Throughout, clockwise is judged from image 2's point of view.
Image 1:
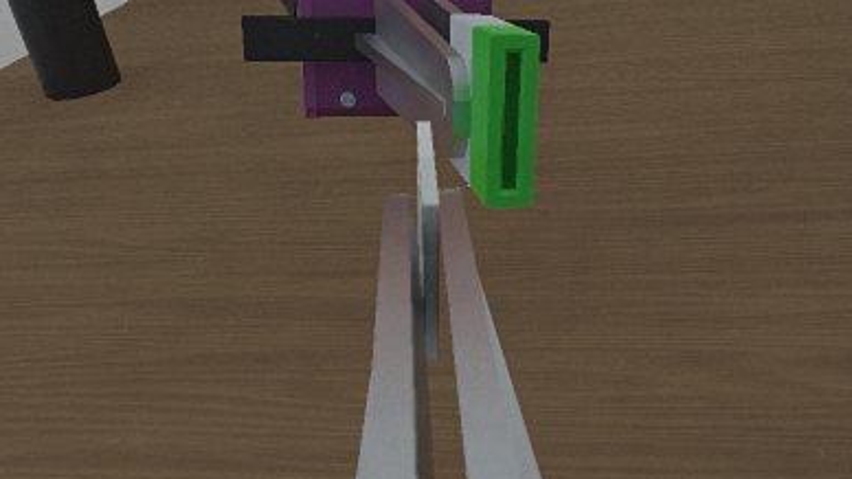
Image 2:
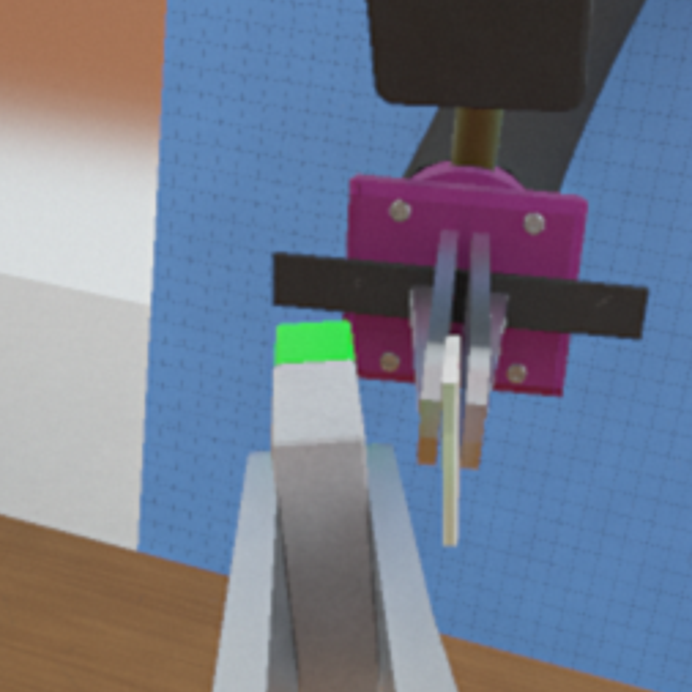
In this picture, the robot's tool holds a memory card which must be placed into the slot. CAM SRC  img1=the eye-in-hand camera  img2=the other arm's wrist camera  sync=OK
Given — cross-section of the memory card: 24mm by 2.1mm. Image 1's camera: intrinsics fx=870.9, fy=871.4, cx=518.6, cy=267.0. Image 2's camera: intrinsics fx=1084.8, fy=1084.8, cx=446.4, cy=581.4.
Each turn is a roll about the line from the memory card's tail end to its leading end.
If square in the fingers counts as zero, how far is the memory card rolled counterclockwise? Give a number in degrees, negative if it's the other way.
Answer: 5.3
